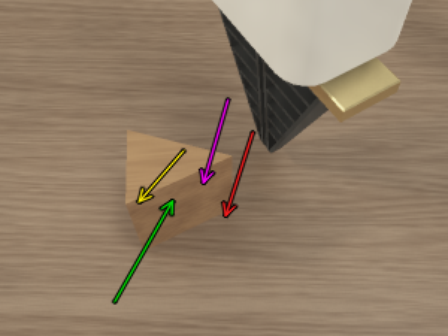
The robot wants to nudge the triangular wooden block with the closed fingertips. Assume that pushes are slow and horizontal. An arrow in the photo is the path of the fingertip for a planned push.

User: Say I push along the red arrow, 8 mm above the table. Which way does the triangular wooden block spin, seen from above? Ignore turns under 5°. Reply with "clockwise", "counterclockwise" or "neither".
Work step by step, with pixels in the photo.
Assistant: The push goes from [252, 132] to [225, 215].
In the photo, it goes mostly down.
The center of mass is at [168, 190]. Projected to the push's height, it's at [171, 205].
The push's line passes right of the center of mass.
Pushing down, right of the center of mass, turns it clockwise.
Answer: clockwise
